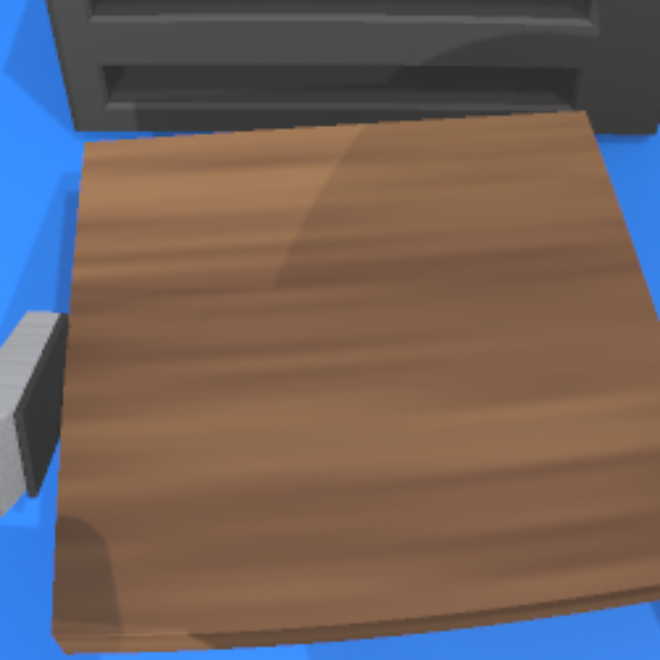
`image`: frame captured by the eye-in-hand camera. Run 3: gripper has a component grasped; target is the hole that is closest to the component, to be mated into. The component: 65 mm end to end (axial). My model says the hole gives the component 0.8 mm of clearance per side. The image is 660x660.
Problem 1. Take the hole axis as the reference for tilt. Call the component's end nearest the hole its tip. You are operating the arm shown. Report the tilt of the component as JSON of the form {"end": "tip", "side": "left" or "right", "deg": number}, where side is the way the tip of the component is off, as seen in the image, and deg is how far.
{"end": "tip", "side": "left", "deg": 5}
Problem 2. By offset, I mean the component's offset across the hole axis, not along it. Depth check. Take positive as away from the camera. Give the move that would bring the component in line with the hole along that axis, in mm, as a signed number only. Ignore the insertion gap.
+3
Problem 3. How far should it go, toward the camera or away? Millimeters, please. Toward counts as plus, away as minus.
-3 mm
